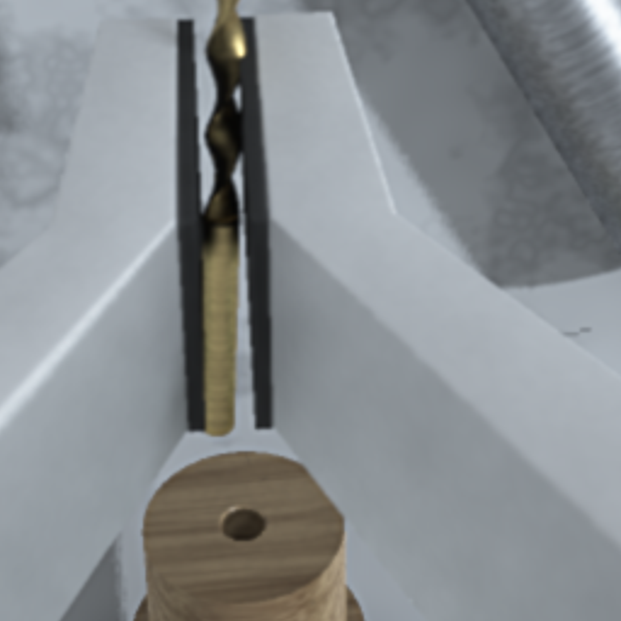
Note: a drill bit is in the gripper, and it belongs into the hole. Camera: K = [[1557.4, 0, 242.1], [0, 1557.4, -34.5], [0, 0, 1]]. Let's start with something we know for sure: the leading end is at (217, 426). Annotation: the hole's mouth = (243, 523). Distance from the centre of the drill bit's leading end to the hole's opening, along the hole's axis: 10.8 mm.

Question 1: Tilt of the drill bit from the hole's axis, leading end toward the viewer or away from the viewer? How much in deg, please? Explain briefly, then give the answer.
If it were straight, the drill bit would be seen about 48° from end-on
It's seen about 45° from end-on
Its tail end leans 48 - 45 = 3° toward the viewer, so its leading end points away from the viewer
So: away, 3 degrees
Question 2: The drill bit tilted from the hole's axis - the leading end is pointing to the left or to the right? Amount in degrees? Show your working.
Leading end at (217, 426)
30 mm back along its center line: (223, 143)
If it were straight, that would be at (202, 129)
The difference has a component of 20.4 px to the right
At about 12.79 px/mm, that's 20.4 / 12.79 = 1.6 mm
Its tail end leans asin(1.6 / 30) = 3° that way, so its leading end points to the left
So: left, 3 degrees
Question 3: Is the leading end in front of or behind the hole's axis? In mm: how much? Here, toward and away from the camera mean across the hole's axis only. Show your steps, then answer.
Leading end at (217, 426), hole at (243, 523)
Gap along the axis ≈ 10.8 mm
Pushed straight in, it lands at (221, 519)
Its miss has a component of 4.7 px away from the viewer
Scale that way ≈ 8.33 px/mm
Offset = 4.7 / 8.33 = 0.6 mm
So: behind, 0.6 mm
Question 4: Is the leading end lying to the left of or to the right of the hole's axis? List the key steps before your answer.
Leading end at (217, 426), hole at (243, 523)
Gap along the axis ≈ 10.8 mm
Pushed straight in, it lands at (221, 519)
Its miss has a component of 21.4 px to the left
Scale that way ≈ 11.15 px/mm
Offset = 21.4 / 11.15 = 1.9 mm
So: left
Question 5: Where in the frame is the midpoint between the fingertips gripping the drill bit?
(219, 115)
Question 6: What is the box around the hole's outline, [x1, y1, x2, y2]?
[221, 506, 265, 539]
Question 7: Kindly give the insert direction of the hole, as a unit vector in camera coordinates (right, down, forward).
[0.03, 0.90, 0.43]
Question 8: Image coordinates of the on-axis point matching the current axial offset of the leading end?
(239, 429)
